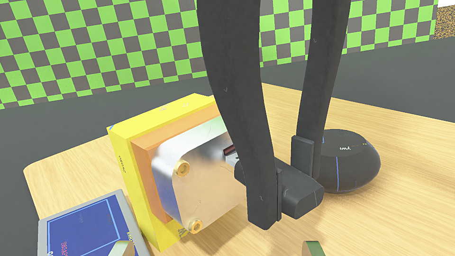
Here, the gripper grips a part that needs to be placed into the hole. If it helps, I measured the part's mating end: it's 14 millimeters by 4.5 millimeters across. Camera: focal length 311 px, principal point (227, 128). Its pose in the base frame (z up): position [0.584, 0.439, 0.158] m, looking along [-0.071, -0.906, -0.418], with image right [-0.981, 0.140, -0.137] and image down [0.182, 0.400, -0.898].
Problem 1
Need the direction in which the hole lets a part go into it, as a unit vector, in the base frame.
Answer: [0.56, -0.83, 0.00]

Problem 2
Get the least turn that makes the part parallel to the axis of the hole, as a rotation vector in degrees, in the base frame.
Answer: [5, 3, 4]

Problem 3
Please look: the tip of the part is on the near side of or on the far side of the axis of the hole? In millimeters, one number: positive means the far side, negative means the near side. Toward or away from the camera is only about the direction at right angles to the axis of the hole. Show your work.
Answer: Tip at (236, 156), hole at (235, 147)
Gap along the axis ≈ 1.6 mm
Pushed straight in, it lands at (234, 155)
Its miss has a component of 2.3 px to the far side
Scale that way ≈ 1.42 px/mm
Offset = 2.3 / 1.42 = 1.6 mm
Final answer: 1.6

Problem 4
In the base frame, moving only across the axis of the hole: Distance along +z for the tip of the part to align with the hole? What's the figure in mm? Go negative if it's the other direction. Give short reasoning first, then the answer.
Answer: Move toward the bottom of the picture ≈ -3.2 mm, along [0.55, 0.37, -0.75]
Move to the far side ≈ -1.6 mm, along [-0.62, -0.42, -0.66]
z: -3.2 × -0.75 + -1.6 × -0.66 = 3.5 mm
Final answer: 3.5

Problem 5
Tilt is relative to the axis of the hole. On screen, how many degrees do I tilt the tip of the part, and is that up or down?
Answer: 7°, down

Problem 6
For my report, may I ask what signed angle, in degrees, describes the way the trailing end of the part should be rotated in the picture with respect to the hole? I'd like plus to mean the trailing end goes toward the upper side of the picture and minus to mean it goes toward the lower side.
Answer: +7°

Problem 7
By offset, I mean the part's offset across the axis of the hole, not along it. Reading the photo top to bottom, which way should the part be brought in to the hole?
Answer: Toward the top

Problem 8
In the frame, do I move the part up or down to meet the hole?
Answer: up
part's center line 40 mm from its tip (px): (303, 198)
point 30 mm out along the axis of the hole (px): (285, 168)
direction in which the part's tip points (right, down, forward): [-0.62, -0.35, 0.70]
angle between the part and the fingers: 91°
